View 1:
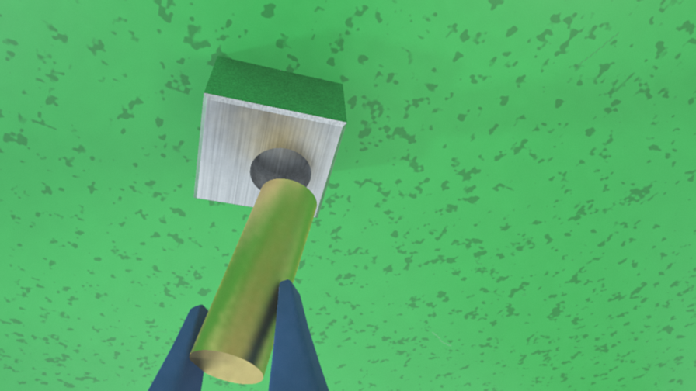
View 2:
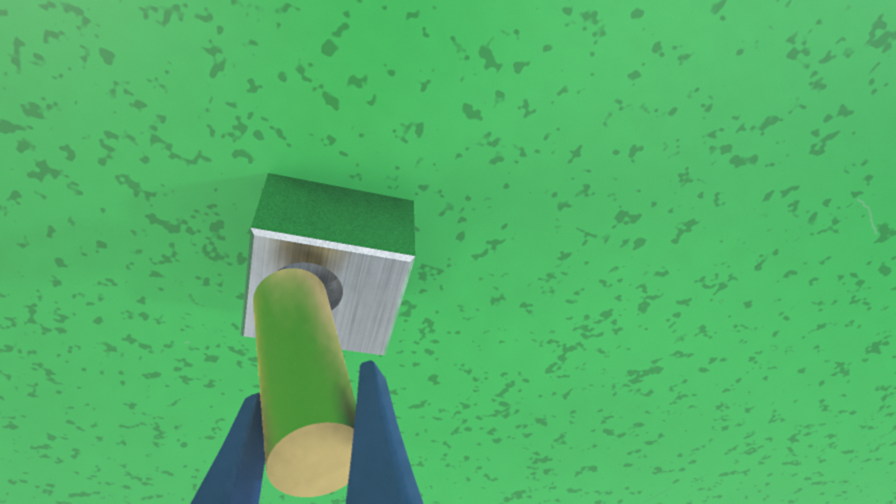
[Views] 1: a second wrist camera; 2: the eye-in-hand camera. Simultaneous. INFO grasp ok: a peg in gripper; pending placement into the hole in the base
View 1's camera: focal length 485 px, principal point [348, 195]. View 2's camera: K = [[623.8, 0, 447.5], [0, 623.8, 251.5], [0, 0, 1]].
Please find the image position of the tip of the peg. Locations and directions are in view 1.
[288, 199]
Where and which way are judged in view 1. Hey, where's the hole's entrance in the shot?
[280, 173]
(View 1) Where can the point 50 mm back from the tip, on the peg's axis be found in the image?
[226, 367]
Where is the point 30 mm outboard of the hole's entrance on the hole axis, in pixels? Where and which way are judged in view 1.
[274, 246]
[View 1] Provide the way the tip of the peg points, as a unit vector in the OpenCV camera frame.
[0.19, -0.73, 0.66]
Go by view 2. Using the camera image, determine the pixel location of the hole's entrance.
[306, 290]
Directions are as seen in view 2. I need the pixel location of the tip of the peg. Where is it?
[290, 299]
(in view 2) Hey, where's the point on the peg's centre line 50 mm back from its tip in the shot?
[318, 460]
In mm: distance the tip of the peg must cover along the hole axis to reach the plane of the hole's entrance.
7.3 mm
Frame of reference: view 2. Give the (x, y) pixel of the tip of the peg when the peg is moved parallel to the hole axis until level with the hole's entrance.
[294, 278]
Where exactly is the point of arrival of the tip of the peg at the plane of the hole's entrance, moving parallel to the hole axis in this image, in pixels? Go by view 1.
[289, 183]
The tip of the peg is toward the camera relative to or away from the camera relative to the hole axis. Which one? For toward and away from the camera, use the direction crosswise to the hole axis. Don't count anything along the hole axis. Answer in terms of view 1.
away
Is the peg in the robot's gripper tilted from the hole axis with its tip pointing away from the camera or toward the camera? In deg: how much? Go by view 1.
toward, 11 degrees
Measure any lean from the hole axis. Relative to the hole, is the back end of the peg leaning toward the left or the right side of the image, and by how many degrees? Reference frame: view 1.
Toward the left side, 13 degrees
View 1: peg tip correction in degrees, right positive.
-13
